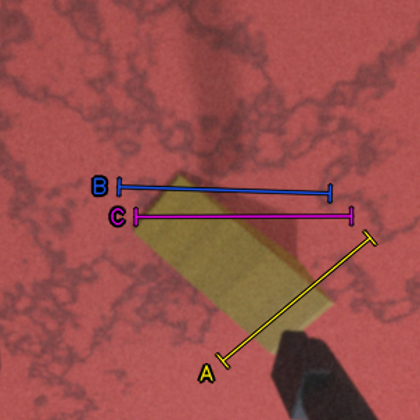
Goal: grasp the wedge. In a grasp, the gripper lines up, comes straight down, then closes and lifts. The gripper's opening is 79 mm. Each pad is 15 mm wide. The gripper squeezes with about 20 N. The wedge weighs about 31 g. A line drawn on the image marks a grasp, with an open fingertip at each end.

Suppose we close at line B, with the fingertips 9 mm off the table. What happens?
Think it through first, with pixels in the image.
Open fingertips: (119, 186) and (330, 193)
Way in: clear.
The fingers overlap it by 2 mm from their tips.
They meet a corner or a slope.
That's too steep for friction to hold.
Answer: It slips out of the fingers as they lift.
